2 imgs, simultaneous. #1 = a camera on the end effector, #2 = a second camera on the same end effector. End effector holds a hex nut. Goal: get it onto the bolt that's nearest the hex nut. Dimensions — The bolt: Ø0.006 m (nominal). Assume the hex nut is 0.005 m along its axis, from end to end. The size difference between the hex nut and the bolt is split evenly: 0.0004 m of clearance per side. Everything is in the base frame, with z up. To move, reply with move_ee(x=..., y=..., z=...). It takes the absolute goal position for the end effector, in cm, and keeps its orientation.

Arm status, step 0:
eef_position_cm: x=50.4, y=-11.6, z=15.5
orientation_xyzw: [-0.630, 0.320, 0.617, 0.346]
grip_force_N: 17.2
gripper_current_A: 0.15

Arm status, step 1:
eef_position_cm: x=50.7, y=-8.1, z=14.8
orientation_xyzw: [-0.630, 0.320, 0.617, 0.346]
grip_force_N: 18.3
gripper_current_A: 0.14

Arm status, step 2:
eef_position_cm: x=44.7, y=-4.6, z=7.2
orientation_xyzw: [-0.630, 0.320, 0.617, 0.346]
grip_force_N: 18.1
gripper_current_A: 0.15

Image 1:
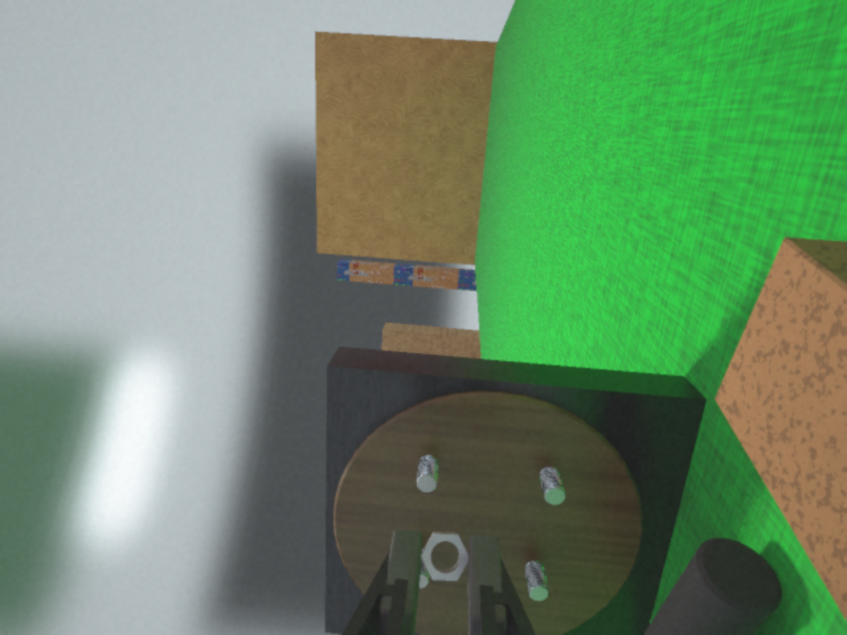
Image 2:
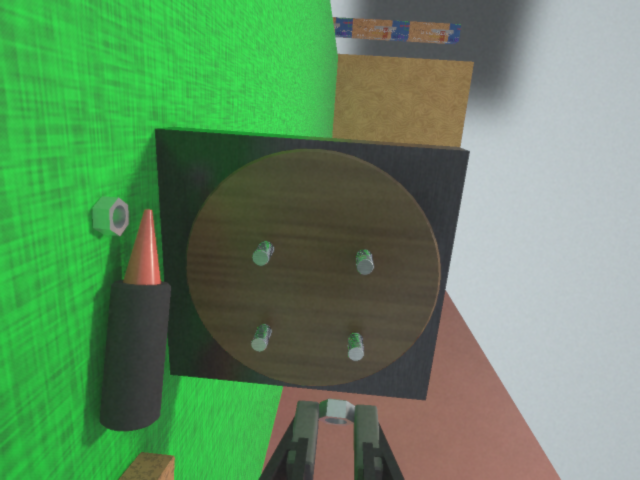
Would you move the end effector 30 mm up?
move_ee(x=44.7, y=-4.6, z=10.2)
